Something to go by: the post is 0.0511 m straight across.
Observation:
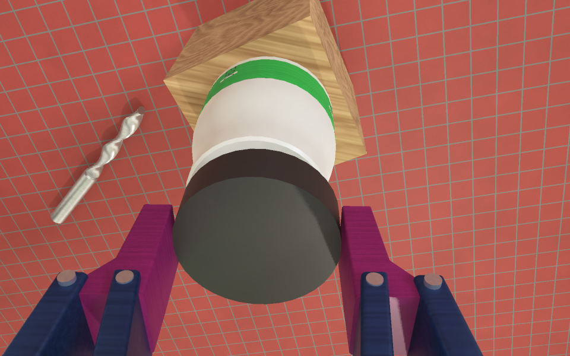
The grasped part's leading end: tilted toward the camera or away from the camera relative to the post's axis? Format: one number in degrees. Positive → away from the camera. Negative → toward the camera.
-2
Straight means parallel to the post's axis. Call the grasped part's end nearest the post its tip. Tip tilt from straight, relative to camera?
2° toward the camera.
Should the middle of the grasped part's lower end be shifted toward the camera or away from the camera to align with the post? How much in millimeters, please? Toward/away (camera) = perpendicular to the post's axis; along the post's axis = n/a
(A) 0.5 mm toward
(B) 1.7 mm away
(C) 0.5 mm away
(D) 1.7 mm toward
D
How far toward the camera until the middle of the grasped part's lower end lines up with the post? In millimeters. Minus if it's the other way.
+1.7
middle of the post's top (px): (256, 201)
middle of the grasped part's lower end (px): (260, 215)
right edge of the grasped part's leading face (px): (337, 225)
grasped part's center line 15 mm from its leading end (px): (256, 244)
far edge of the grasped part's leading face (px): (252, 270)
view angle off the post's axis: 35°
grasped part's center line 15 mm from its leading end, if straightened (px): (256, 242)
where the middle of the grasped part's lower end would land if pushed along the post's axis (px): (261, 206)
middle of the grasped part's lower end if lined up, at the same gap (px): (255, 210)
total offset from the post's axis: 2.6 mm
